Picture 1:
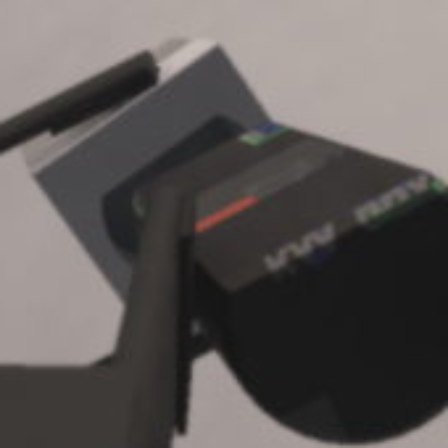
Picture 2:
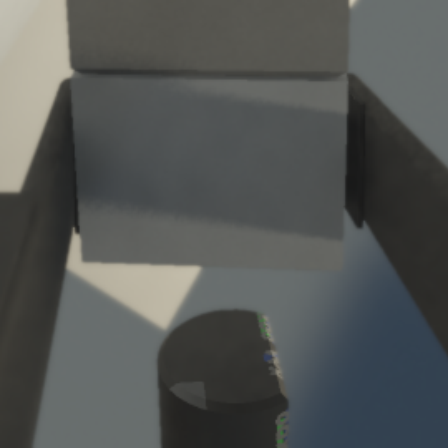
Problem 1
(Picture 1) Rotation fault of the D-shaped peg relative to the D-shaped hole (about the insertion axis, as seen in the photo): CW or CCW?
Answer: CW
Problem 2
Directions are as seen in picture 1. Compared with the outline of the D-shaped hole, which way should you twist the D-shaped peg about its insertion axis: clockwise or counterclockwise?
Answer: Twist it counterclockwise.
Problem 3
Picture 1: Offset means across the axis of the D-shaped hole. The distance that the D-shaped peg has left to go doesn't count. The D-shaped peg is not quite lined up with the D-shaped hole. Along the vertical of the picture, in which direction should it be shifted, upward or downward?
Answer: Downward
